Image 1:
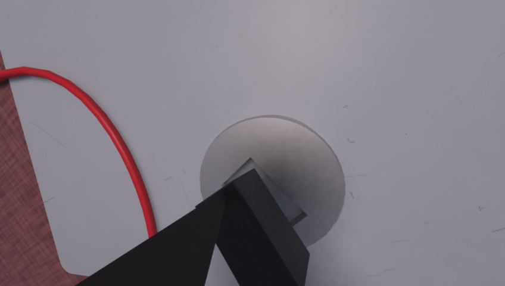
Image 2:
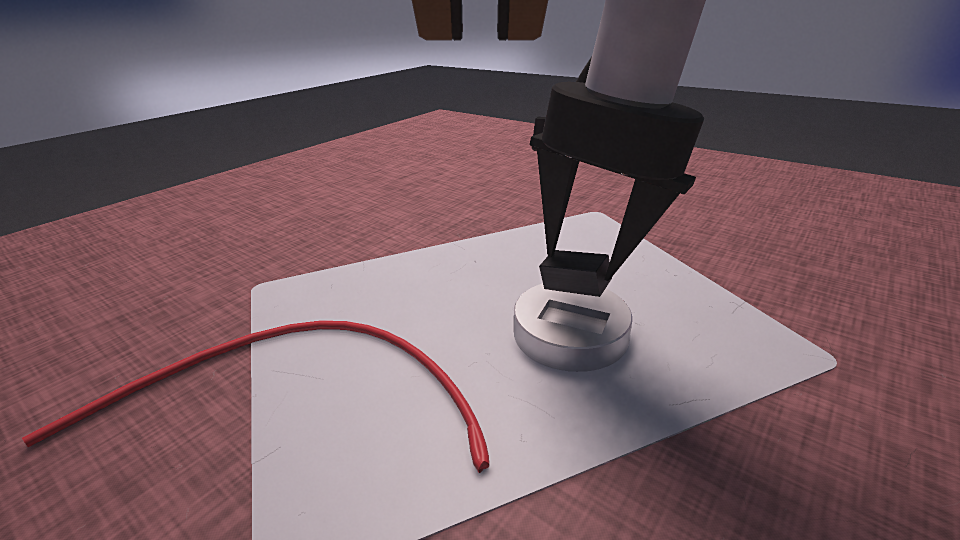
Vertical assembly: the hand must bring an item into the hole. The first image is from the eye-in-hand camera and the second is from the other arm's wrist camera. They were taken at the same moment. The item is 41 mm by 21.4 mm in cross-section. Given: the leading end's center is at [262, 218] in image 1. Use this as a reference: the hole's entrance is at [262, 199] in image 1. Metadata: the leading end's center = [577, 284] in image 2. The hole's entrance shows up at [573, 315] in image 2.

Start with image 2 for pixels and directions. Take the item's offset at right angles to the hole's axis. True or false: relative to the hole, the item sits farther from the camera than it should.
True

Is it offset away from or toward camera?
Away

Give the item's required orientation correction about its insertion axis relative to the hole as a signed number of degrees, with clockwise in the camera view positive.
-8°

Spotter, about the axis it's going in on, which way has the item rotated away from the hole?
Clockwise

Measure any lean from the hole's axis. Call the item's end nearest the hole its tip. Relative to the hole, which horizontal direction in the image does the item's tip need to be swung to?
Left
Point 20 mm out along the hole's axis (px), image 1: [256, 220]
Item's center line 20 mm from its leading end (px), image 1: [242, 245]
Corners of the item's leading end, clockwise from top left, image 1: [223, 190], [254, 169], [308, 252], [269, 266]
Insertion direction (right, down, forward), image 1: [0.20, -0.18, 0.96]
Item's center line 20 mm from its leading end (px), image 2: [573, 259]
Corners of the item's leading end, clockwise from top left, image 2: [558, 273], [611, 279], [599, 296], [545, 289]
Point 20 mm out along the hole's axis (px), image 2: [575, 292]
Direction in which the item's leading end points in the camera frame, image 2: [0.25, 0.84, 0.49]
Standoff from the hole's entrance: 23 mm
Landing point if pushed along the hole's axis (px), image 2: [575, 312]
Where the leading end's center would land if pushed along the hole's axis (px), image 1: [268, 194]

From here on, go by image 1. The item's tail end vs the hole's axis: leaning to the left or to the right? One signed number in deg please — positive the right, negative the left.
-13

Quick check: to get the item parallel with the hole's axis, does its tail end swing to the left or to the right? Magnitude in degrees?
Right, 13 degrees
